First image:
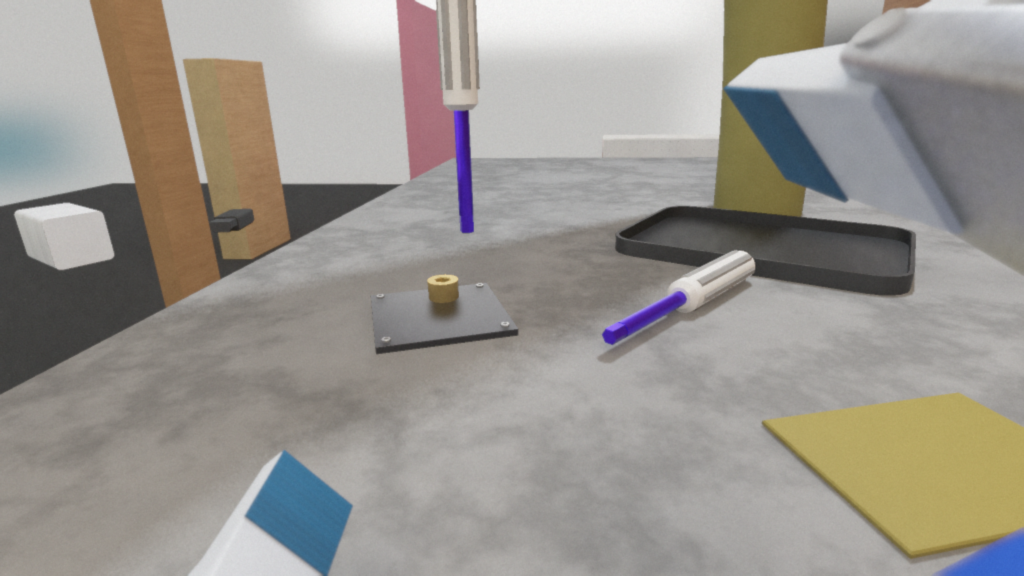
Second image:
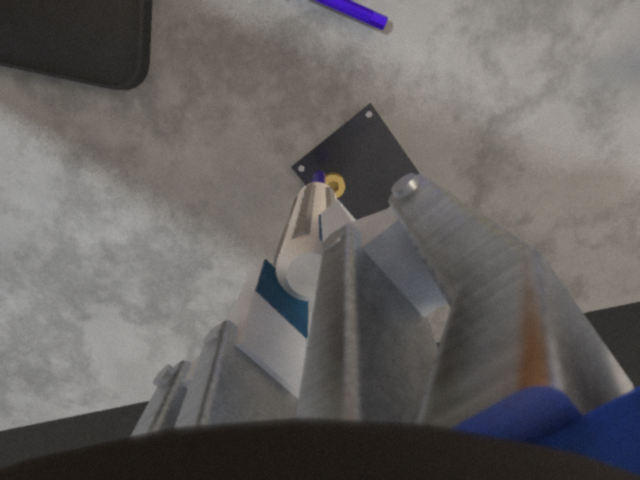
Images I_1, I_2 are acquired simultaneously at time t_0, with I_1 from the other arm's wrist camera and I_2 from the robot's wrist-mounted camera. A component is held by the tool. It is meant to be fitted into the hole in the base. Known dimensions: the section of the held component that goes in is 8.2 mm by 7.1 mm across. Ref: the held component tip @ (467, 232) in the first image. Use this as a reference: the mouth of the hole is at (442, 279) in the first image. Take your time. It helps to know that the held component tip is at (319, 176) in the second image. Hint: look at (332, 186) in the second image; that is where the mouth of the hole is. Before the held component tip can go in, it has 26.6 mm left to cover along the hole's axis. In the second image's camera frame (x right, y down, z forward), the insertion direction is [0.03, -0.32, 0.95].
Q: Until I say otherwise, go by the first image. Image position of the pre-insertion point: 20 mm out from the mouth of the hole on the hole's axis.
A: (440, 245)
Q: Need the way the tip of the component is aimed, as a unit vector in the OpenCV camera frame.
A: [0.02, 0.94, 0.34]
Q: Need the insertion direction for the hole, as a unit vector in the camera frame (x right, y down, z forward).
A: [0.02, 0.94, 0.34]
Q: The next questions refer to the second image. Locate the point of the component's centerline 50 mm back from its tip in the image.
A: (317, 193)
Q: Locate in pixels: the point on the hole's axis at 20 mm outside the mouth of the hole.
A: (333, 192)
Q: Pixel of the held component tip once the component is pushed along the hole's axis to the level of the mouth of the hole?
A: (319, 169)
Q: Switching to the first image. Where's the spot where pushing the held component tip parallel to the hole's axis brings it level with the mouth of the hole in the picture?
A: (469, 276)
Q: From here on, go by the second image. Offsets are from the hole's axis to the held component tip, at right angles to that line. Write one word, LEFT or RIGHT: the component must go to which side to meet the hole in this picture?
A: RIGHT
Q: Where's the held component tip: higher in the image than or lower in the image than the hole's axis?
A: Higher
